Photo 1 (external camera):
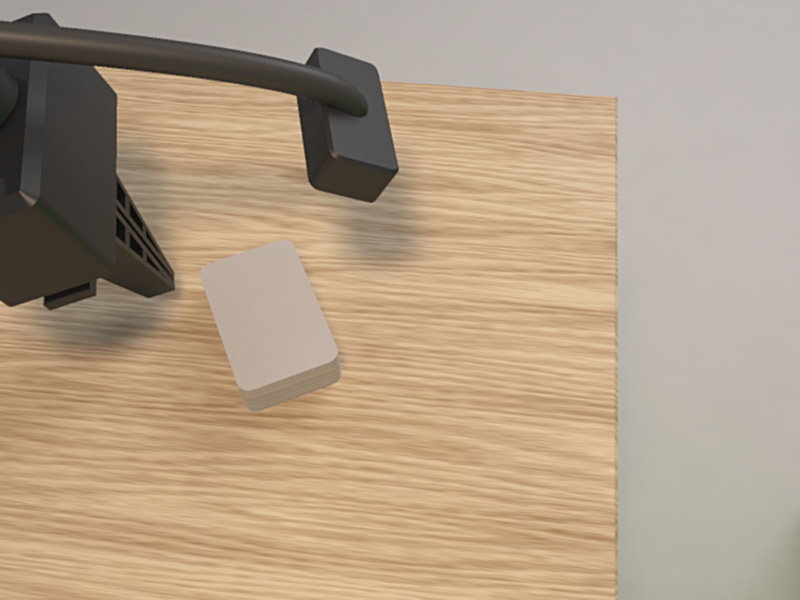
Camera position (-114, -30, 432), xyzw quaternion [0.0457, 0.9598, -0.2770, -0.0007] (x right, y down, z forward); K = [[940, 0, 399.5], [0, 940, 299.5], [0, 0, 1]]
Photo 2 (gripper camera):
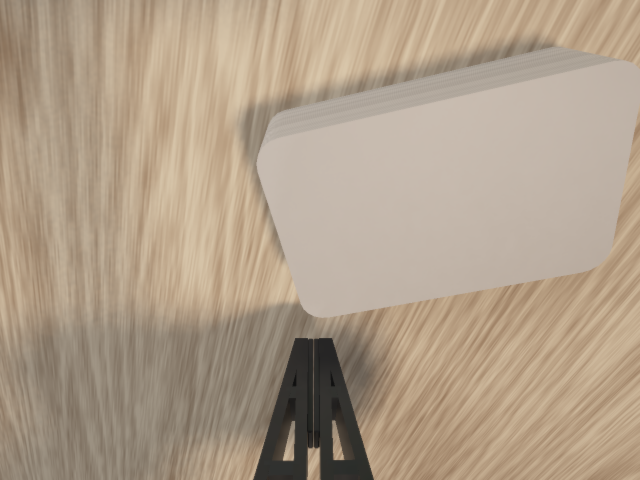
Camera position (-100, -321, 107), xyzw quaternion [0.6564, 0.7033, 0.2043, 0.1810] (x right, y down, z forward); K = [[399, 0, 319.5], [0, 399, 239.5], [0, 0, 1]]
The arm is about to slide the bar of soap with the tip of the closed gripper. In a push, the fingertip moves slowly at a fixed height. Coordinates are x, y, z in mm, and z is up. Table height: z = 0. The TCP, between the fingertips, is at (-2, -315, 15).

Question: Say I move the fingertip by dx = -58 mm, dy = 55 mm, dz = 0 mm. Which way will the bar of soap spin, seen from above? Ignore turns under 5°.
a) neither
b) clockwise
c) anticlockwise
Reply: c

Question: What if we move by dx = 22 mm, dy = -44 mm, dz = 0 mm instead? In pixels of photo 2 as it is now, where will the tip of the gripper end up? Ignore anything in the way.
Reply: (183, 388)

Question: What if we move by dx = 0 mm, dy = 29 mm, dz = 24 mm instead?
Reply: (418, 419)
